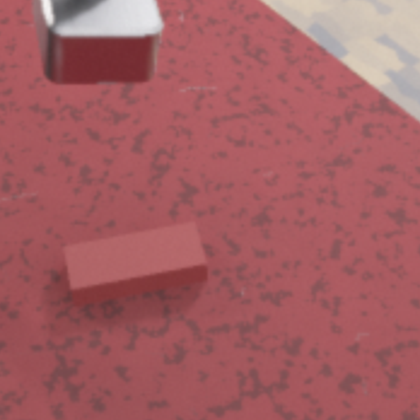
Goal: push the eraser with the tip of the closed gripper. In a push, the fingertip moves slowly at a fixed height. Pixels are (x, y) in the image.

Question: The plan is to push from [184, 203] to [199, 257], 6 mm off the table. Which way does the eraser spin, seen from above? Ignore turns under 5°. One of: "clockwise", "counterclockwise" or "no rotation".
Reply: clockwise
